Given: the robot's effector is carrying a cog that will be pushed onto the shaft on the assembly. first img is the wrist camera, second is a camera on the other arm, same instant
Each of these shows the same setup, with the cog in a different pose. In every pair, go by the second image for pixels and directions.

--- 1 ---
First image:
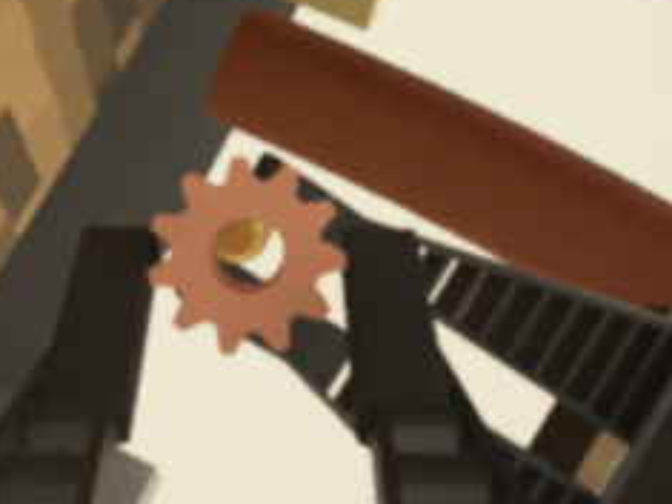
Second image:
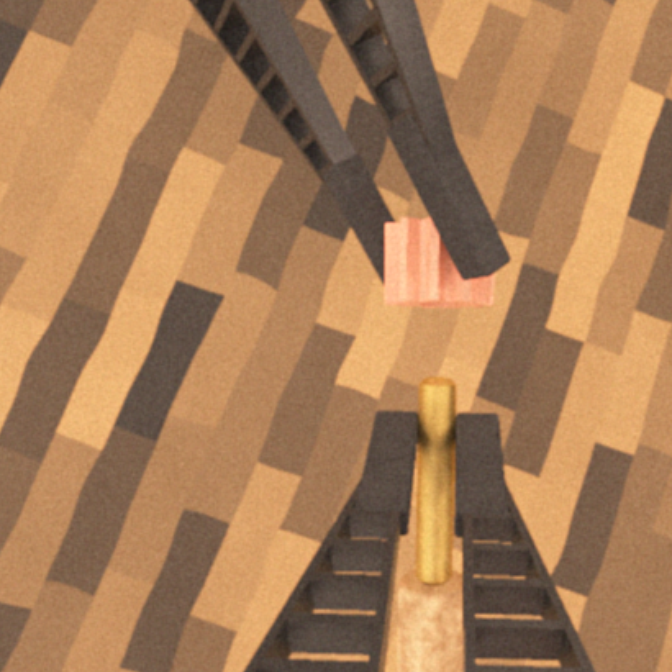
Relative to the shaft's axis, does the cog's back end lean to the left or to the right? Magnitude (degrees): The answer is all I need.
left, 1°
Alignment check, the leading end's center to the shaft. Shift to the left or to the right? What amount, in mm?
right, 0.2 mm
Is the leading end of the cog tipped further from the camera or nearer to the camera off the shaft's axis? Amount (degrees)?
nearer, 3°
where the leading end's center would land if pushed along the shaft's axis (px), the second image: [437, 379]
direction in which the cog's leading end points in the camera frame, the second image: [-0.01, 1.00, 0.01]

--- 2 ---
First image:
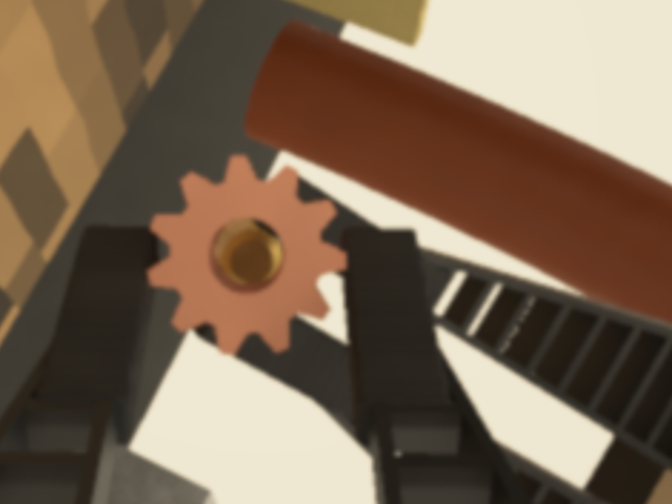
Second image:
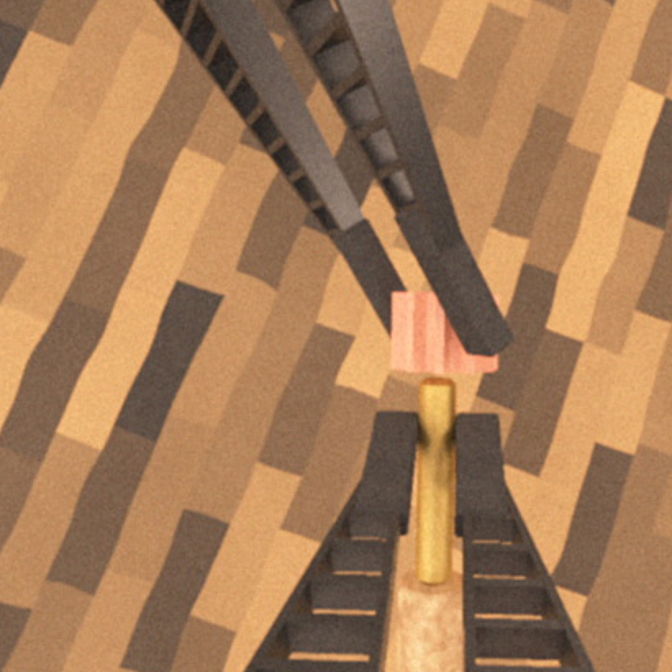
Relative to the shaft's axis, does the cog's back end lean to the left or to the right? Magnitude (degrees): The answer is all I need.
0°
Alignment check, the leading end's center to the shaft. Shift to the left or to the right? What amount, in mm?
left, 1.4 mm
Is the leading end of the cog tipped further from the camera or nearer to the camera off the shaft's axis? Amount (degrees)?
0°
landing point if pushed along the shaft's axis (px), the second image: [443, 378]
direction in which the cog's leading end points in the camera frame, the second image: [-0.02, 1.00, 0.06]

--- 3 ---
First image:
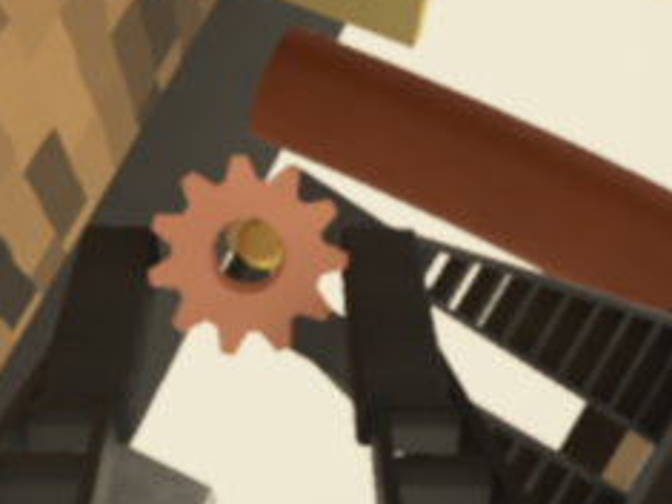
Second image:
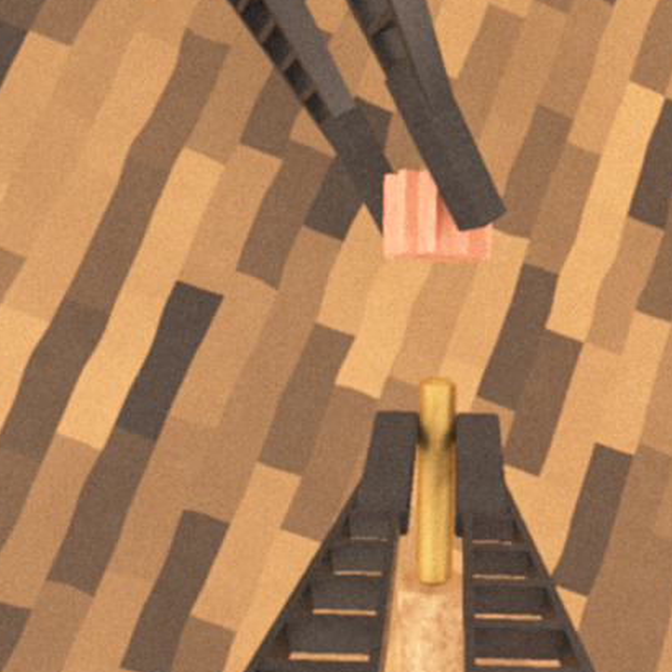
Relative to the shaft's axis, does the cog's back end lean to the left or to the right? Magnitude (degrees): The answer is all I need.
0°
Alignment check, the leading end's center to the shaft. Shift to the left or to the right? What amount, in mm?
right, 1.0 mm
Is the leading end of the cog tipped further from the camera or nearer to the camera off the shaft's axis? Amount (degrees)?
further, 1°
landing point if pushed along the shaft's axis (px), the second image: [433, 377]
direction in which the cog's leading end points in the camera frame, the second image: [-0.03, 1.00, 0.08]

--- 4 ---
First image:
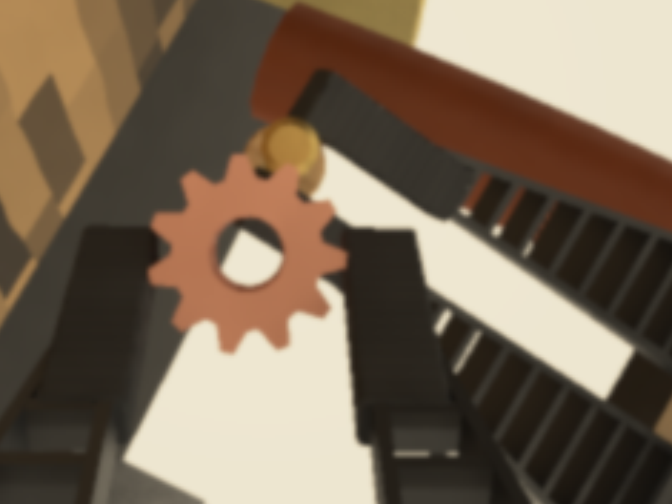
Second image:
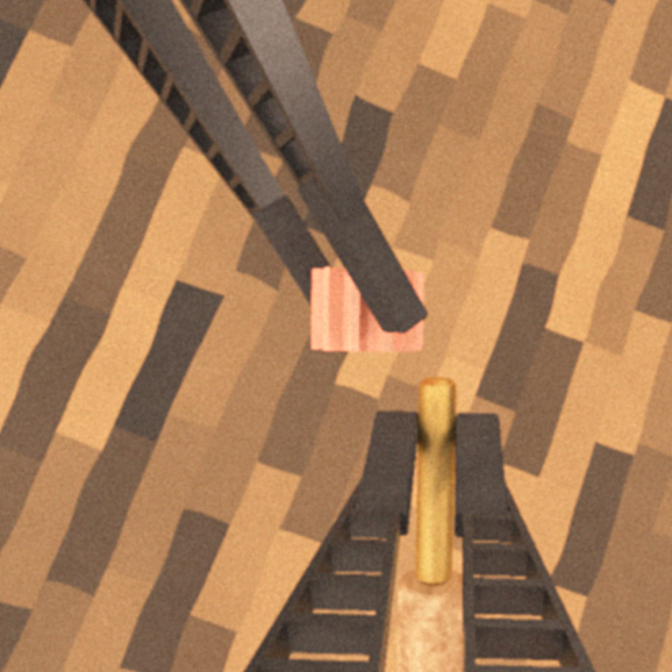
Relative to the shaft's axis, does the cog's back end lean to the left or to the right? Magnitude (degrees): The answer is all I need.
0°
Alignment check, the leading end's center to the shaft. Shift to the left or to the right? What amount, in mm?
right, 16.7 mm
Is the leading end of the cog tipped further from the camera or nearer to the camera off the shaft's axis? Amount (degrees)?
0°
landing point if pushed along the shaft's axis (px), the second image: [367, 378]
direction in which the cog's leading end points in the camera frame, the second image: [-0.02, 1.00, 0.06]
